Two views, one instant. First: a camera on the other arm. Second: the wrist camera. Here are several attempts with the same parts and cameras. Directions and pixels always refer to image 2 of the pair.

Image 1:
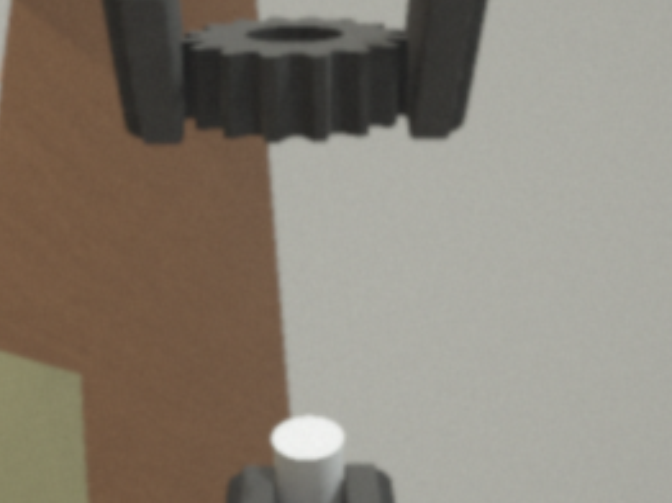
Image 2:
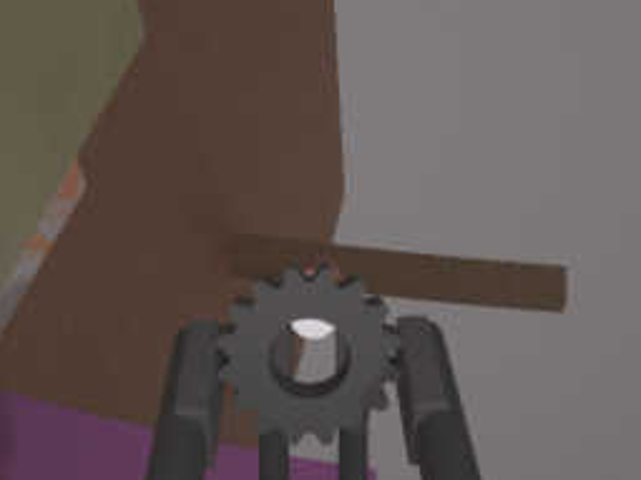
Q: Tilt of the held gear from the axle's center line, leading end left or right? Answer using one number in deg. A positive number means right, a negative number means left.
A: -1
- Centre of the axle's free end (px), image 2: (313, 315)
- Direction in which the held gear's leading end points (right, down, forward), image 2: [-0.01, 0.13, 0.99]
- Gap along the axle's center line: 63.3 mm

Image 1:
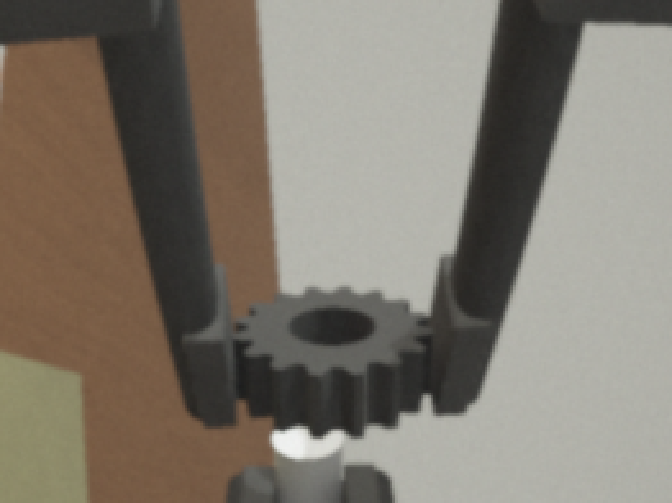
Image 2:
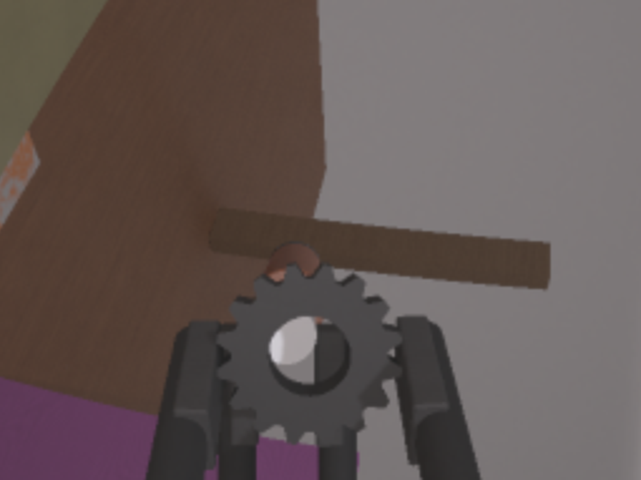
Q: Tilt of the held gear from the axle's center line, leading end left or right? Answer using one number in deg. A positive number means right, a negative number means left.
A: -1
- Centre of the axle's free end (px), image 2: (286, 335)
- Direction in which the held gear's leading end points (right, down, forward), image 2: [-0.02, 0.17, 0.98]
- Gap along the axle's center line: 11.7 mm

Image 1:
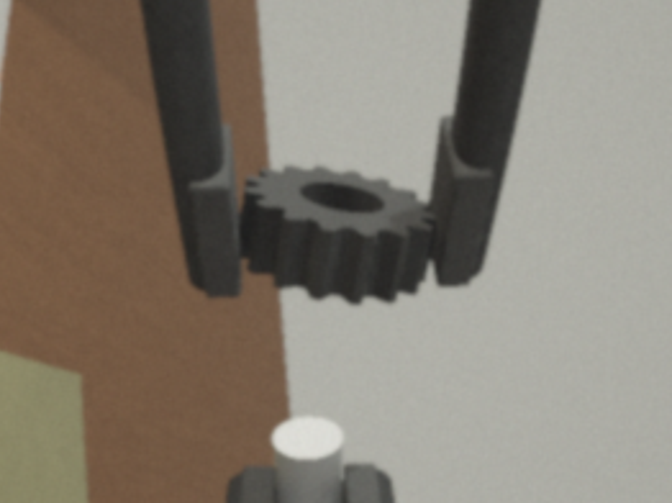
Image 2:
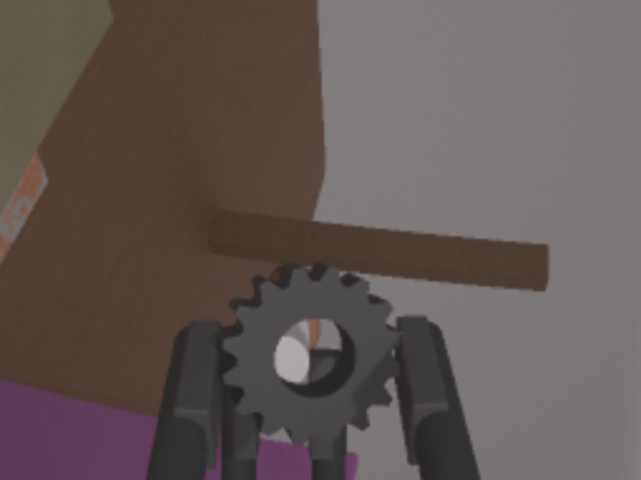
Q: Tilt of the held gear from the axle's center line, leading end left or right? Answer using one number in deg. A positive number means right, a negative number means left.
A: -11
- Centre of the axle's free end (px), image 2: (282, 362)
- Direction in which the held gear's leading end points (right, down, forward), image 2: [-0.20, 0.14, 0.97]
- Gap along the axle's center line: 32.4 mm

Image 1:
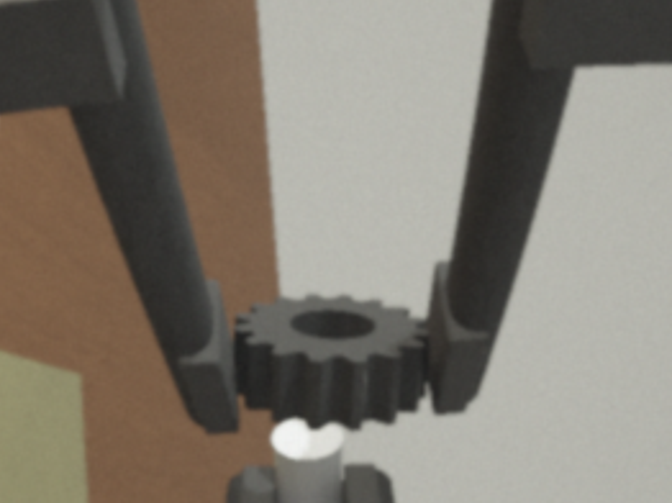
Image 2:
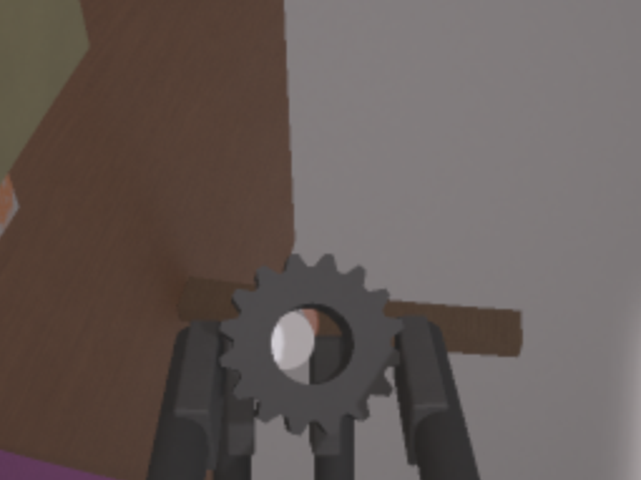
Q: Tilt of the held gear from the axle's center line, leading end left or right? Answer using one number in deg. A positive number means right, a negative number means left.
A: -4
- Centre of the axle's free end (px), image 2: (283, 339)
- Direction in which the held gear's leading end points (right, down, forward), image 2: [-0.12, 0.36, 0.92]
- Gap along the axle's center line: 11.5 mm

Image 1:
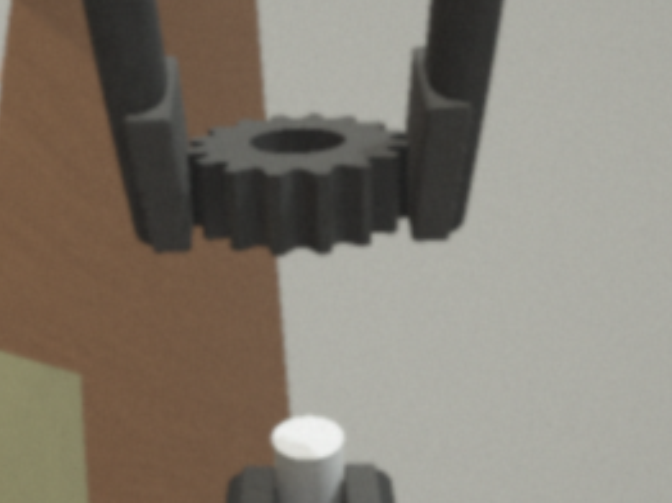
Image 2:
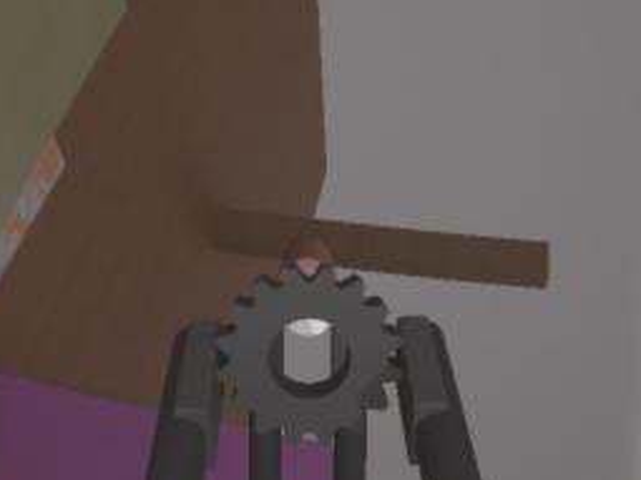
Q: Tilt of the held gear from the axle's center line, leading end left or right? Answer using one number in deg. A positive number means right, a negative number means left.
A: 0
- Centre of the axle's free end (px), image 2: (308, 311)
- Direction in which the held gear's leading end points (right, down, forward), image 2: [-0.01, 0.13, 0.99]
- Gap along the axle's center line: 46.1 mm
